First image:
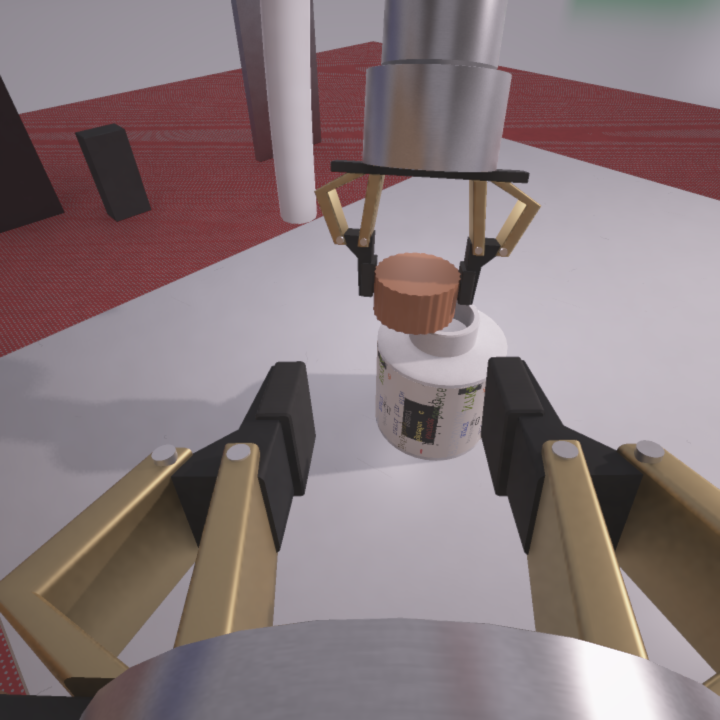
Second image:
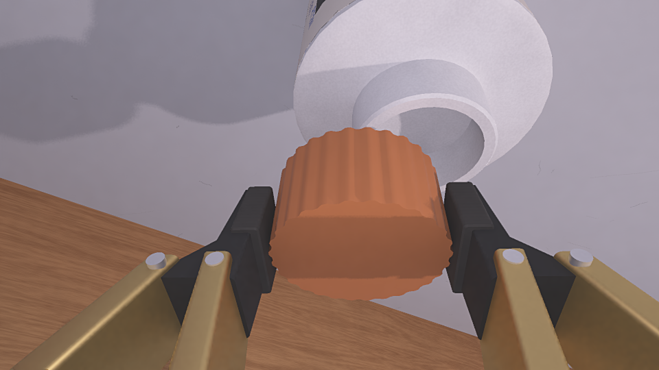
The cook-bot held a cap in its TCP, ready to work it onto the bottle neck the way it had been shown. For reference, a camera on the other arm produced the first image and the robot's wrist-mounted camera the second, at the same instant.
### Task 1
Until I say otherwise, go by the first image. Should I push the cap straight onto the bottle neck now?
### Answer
Not yet. Swing the cap's back end 3 deg nearer to the camera, pivoting on its leading end. Shift the cap 22.5 mm to the right and 10.6 mm further from the camera. Then guide it straight on.
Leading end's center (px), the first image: (413, 310)
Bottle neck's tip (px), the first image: (445, 313)
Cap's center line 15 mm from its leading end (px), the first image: (415, 292)
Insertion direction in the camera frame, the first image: [0.01, 0.72, 0.69]
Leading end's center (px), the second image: (357, 188)
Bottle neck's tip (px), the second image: (422, 153)
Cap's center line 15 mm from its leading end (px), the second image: (358, 220)
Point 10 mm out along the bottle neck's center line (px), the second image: (426, 174)
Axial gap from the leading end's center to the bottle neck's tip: 7.8 mm
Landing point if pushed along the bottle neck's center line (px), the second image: (357, 172)
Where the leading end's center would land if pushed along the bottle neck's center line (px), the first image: (412, 319)

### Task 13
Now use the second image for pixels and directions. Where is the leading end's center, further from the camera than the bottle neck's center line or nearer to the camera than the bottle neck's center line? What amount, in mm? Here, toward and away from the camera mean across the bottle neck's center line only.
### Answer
Further, 7.0 mm

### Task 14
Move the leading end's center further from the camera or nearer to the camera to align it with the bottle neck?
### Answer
Nearer

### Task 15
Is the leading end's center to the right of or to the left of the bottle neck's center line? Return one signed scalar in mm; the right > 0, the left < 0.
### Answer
-23.9

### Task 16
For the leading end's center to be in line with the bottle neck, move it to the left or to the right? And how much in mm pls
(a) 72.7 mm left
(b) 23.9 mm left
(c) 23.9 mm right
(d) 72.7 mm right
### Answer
c
